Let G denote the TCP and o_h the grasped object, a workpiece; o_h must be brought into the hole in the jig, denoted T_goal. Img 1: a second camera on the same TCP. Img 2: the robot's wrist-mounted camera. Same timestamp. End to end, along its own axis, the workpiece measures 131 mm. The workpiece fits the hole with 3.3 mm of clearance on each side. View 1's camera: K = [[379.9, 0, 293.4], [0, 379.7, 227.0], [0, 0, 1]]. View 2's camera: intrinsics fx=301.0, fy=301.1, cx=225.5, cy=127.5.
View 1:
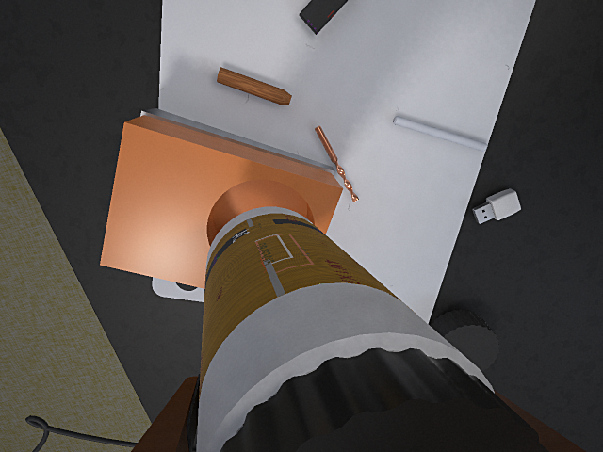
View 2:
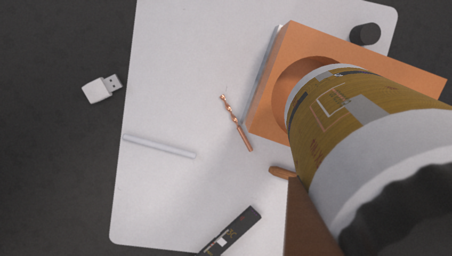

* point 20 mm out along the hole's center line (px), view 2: (323, 103)
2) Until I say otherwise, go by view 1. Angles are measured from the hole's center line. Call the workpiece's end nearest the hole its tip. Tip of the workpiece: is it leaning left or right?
Left.
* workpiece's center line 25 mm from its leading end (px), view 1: (277, 285)
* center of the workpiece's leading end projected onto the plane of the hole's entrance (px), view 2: (310, 104)
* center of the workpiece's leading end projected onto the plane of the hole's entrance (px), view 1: (265, 227)
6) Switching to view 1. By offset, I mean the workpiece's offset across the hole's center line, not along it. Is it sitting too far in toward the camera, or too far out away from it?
Too far in toward the camera
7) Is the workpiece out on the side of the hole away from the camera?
No
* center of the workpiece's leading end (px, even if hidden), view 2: (334, 113)
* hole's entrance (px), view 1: (261, 231)
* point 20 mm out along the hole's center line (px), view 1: (262, 245)
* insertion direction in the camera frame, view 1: [-0.10, -0.37, 0.92]
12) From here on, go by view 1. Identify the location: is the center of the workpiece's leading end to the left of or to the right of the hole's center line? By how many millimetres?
2.6 mm right
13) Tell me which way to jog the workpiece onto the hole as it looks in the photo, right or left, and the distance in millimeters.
Left, 2.6 millimeters
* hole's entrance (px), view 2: (314, 100)
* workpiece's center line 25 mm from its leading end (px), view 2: (345, 127)
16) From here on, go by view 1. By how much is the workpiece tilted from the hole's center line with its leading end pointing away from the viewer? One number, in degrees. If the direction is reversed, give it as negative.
+8.2
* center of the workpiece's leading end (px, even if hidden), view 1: (268, 265)
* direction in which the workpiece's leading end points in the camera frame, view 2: [0.11, -0.32, 0.94]
